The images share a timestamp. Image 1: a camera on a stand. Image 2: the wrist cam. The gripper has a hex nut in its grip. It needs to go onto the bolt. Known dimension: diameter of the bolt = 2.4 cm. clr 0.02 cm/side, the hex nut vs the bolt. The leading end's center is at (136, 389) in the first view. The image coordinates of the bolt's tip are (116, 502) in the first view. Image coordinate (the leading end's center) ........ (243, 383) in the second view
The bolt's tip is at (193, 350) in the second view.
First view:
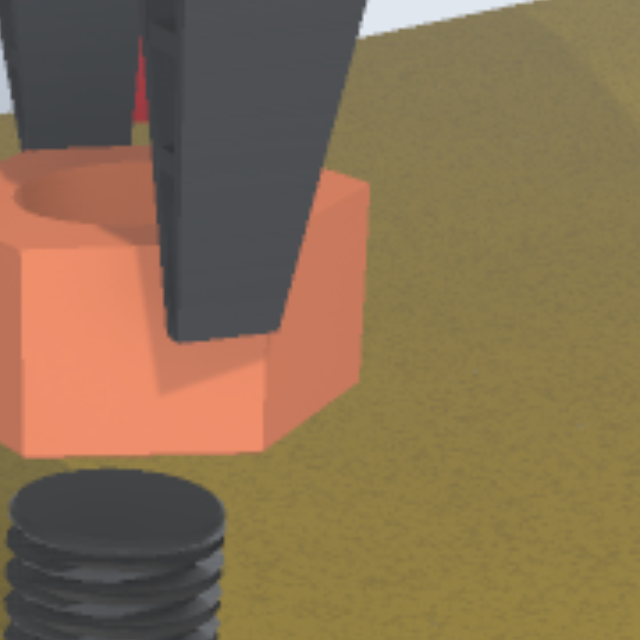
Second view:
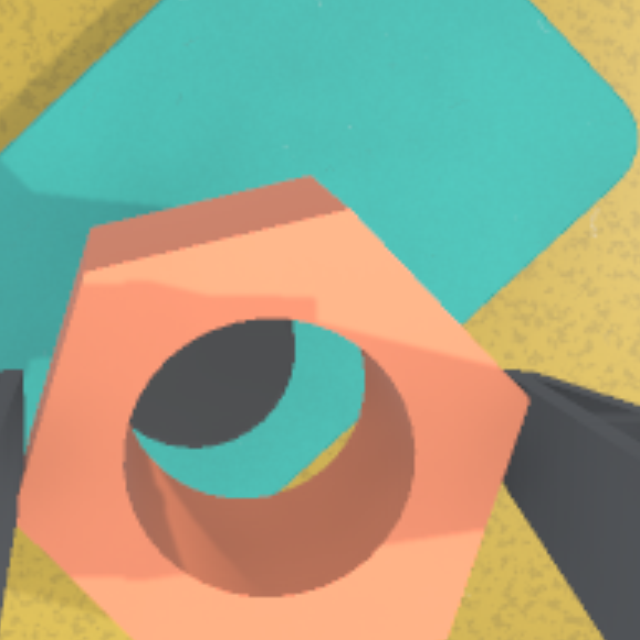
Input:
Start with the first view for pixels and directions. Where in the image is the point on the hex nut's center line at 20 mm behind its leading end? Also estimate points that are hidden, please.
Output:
(137, 195)

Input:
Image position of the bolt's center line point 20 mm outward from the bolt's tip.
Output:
(125, 320)

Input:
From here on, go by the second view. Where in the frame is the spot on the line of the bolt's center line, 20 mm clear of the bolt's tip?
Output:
(203, 399)

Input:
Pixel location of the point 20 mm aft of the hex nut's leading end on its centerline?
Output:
(268, 458)

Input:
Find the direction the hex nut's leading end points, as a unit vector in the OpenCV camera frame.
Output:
[0.00, -0.12, 0.99]

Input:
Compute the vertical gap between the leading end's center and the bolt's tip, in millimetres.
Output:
14 mm

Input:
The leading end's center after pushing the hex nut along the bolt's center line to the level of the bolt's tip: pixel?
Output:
(232, 350)

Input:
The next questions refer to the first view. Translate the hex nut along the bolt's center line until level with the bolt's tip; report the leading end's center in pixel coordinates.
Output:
(129, 516)

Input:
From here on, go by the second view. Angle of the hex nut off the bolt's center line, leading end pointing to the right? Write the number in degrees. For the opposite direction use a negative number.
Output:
-1

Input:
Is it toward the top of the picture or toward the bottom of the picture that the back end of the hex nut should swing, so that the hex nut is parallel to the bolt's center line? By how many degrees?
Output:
up, 3°

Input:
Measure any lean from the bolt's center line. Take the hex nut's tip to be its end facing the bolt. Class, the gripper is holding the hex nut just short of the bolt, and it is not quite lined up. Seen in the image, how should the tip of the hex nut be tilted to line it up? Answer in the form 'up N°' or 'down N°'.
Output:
down 3°
